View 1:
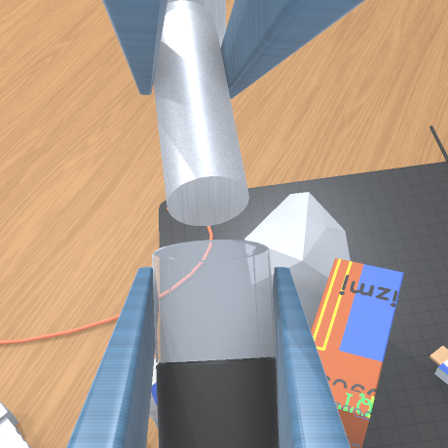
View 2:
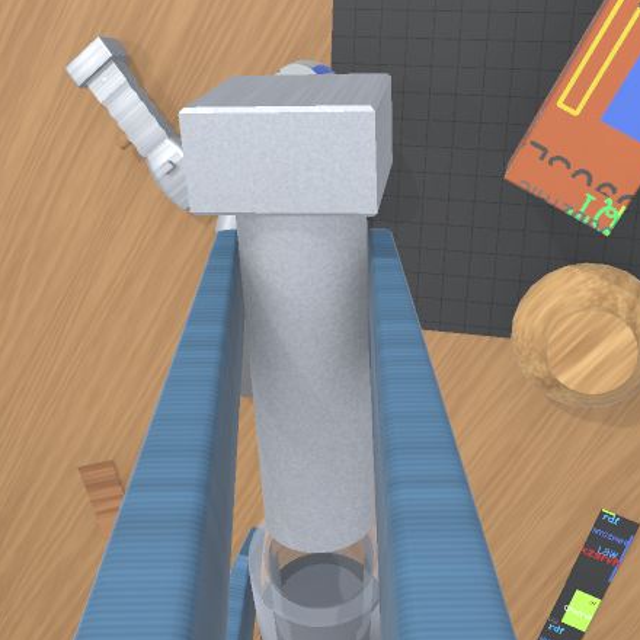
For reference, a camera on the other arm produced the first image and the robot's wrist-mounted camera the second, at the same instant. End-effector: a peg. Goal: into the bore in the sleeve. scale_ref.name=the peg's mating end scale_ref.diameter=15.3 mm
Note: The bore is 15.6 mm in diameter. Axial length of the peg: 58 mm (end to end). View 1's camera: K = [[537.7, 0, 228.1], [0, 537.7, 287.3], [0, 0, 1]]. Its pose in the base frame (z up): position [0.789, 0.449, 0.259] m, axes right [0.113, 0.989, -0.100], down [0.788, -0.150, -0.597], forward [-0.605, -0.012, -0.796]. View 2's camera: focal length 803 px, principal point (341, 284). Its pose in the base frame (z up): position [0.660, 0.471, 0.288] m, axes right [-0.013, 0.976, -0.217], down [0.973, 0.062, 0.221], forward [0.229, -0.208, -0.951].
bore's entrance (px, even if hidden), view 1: (211, 251)
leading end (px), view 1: (208, 202)
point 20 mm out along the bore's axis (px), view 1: (205, 145)
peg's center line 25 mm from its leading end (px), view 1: (193, 103)
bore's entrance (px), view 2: (320, 553)
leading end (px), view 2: (320, 514)
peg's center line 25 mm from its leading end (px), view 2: (310, 355)
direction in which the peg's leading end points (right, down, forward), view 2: [0.04, 0.91, 0.40]
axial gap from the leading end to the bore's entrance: 9.4 mm
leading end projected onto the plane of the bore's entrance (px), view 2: (321, 547)
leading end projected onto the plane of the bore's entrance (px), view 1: (210, 252)

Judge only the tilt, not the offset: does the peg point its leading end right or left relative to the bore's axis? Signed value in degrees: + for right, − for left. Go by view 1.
+5

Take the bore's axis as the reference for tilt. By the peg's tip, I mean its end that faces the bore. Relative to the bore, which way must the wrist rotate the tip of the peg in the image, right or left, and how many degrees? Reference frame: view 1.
Left, 5 degrees

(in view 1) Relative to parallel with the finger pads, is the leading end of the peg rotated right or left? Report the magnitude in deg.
2 degrees right

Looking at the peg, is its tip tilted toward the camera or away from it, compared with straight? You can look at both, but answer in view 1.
toward

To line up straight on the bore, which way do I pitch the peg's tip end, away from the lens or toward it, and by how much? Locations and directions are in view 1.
Away from the lens, 20°

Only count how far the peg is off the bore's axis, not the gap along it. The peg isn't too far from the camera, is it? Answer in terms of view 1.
Yes, it is.

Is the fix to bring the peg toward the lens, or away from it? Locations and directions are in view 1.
Toward the lens, 0.9 mm.

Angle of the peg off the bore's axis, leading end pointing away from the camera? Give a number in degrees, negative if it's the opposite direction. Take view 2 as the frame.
-20

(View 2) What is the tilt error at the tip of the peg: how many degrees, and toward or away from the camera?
20° toward the camera
